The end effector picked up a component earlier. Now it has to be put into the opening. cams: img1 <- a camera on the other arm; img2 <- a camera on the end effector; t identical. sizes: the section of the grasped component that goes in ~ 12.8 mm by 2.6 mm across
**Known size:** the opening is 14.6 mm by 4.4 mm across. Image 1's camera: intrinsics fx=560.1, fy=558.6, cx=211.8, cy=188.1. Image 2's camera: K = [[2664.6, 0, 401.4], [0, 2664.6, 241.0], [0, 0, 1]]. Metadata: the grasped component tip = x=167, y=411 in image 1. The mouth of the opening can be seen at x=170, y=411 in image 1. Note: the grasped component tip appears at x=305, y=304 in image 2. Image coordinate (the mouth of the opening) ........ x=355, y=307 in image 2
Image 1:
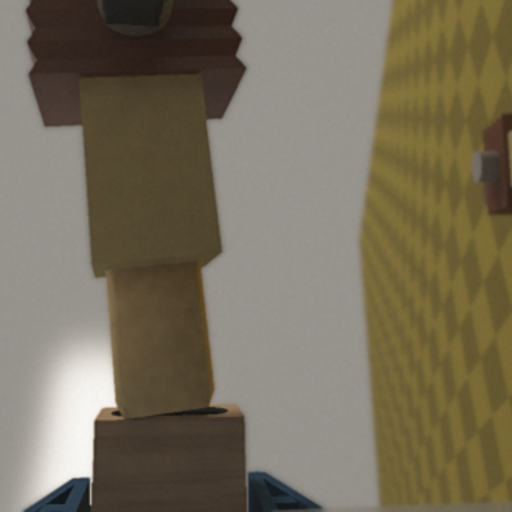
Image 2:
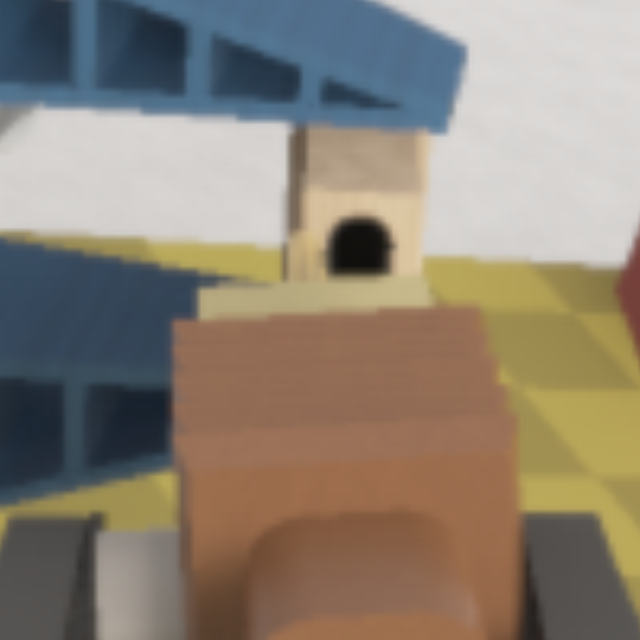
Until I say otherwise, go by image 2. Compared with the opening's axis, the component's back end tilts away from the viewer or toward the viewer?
toward
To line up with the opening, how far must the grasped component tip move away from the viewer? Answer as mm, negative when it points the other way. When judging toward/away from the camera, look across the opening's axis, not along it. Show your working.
Image 2: tip at x=305, y=304, opening at x=355, y=307
Image 1: tip at x=167, y=411, opening at x=170, y=411
Let g be the gap along the axis, d the offset away from image 2's camera, and s the offset to the right in image 2
s ≈ -3.8 mm
In image 2 it looks -0.2 mm out along the axis: 0.42 g + 0.91 d + 0.02 s = -0.2
In image 1 it looks 0.0 mm out along the axis: 0.98 g + 0.01 d + 0.18 s = 0.0
Solving: g = 0.7 mm, d = -0.5 mm
So: +0.5
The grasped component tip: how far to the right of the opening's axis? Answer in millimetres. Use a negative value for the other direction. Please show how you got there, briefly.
Tip at x=305, y=304, opening at x=355, y=307
Gap along the axis ≈ 0.7 mm
Pushed straight in, it lands at x=305, y=300
Its miss has a component of 50.4 px to the left
Scale that way ≈ 13.14 px/mm
Offset = 50.4 / 13.14 = 3.8 mm
So: -3.8
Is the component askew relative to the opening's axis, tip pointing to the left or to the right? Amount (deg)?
left, 4°
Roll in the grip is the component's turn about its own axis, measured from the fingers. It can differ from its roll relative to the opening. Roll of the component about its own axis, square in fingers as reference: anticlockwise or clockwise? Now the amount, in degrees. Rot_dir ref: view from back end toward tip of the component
anticlockwise, 3°
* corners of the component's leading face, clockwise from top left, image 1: x=124, y=417, x=207, y=404, x=210, y=406, x=124, y=419
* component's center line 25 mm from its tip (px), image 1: x=149, y=218
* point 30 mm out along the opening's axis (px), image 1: x=171, y=190
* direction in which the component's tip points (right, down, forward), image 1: [0.12, 0.96, -0.24]
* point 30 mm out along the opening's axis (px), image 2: x=355, y=497
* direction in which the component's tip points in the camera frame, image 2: [-0.08, -0.30, 0.95]
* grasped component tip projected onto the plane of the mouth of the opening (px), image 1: x=167, y=417
